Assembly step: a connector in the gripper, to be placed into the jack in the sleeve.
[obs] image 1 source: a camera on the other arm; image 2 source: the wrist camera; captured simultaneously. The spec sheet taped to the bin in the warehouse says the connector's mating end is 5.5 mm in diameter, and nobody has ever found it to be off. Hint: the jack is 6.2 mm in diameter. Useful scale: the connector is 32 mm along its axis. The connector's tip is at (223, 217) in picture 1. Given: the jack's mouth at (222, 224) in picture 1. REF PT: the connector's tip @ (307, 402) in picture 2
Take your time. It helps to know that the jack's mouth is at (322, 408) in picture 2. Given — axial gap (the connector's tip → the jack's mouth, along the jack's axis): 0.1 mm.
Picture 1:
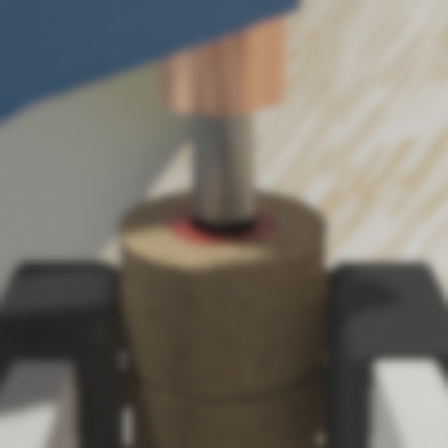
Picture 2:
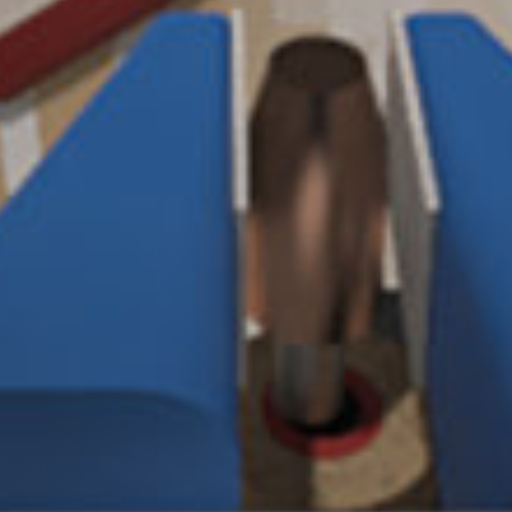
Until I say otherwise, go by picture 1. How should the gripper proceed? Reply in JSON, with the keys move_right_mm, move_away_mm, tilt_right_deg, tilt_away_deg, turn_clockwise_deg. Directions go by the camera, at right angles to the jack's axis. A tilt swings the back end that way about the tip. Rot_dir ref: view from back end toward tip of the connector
{"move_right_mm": 0.0, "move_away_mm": -1.2, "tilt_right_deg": 0, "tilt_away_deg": 0, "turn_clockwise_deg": 0}
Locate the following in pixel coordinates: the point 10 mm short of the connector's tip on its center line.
(222, 106)
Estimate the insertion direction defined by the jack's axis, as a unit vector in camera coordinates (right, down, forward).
[0.01, 0.86, 0.50]
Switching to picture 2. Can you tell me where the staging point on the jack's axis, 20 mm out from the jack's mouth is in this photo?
(329, 202)
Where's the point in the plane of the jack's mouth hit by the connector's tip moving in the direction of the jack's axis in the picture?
(307, 403)
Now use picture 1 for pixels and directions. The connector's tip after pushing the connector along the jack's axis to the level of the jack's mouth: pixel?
(223, 219)
